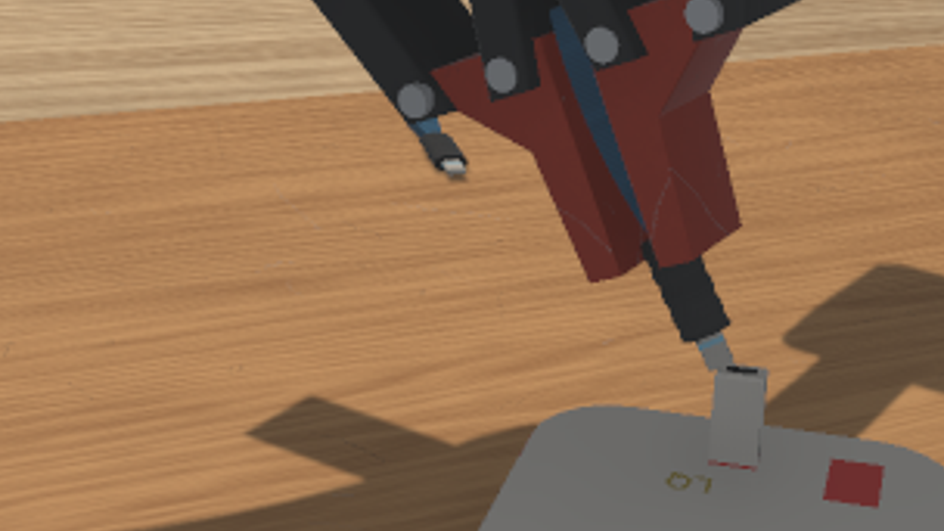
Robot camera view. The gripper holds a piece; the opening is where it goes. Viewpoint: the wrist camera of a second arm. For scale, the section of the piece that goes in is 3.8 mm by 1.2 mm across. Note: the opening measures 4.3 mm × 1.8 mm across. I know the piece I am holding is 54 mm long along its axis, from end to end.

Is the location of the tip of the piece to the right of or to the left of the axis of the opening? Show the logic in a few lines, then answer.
Leading end at (721, 365), opening at (742, 370)
Gap along the axis ≈ 1.0 mm
Pushed straight in, it lands at (721, 372)
Its miss has a component of 20.8 px to the left
Scale that way ≈ 7.32 px/mm
Offset = 20.8 / 7.32 = 2.8 mm
Final answer: left

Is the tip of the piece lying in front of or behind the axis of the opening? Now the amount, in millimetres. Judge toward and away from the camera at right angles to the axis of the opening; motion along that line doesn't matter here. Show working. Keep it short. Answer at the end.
Leading end at (721, 365), opening at (742, 370)
Gap along the axis ≈ 1.0 mm
Pushed straight in, it lands at (721, 372)
Its miss has a component of 3.5 px toward the viewer
Scale that way ≈ 3.21 px/mm
Offset = 3.5 / 3.21 = 1.1 mm
Final answer: in front, 1.1 mm

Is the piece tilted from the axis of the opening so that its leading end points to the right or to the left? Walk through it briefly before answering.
Leading end at (721, 365)
50 mm back along its center line: (572, 34)
If it were straight, that would be at (752, 10)
The difference has a component of 178.2 px to the left
At about 7.8 px/mm, that's 178.2 / 7.8 = 22.8 mm
Its back end leans asin(22.8 / 50) = 27° that way, so its leading end points to the right
Final answer: right

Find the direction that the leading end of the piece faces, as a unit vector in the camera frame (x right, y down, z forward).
[0.38, 0.89, 0.26]
